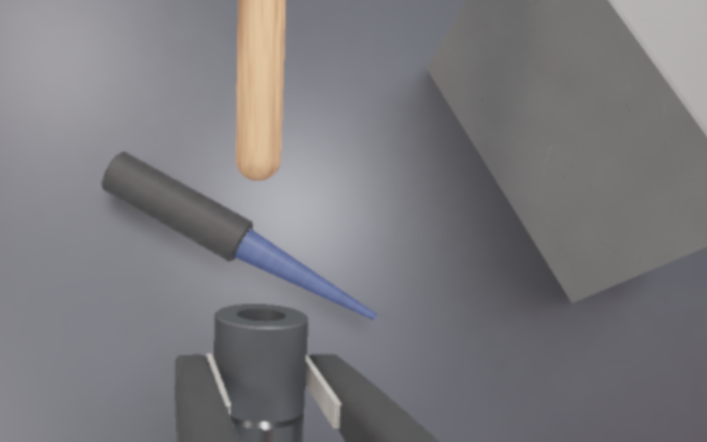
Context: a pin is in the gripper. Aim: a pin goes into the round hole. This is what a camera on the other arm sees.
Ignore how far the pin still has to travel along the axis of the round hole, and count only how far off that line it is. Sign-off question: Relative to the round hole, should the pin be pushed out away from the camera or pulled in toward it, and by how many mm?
In toward the camera, 3.8 mm
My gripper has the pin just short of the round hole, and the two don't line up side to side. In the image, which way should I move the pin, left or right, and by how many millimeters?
Right, 1.6 mm
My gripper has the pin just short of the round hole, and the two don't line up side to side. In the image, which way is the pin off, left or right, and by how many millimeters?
Left, 1.6 mm
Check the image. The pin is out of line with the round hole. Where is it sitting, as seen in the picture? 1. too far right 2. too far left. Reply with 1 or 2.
2
